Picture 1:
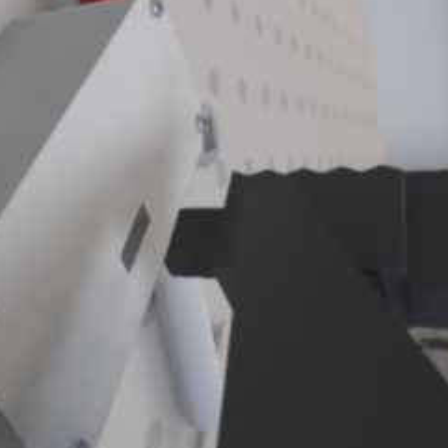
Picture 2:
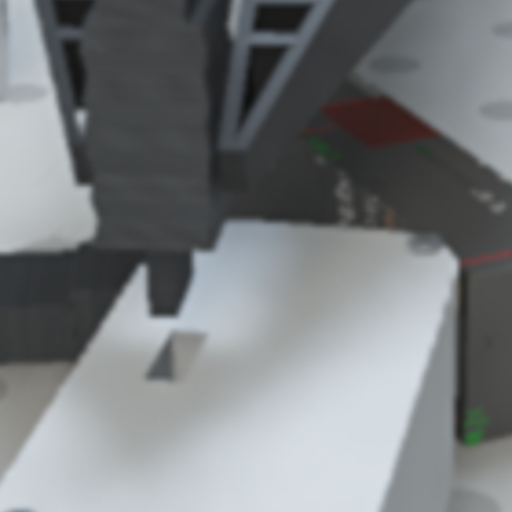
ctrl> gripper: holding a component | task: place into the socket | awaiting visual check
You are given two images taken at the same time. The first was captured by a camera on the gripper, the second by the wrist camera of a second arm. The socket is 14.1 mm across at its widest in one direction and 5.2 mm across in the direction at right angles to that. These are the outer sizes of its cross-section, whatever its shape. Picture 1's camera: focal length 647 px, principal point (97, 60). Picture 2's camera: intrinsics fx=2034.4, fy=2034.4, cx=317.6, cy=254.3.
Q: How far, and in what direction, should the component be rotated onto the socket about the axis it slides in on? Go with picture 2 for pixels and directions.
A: 4.8 degrees clockwise
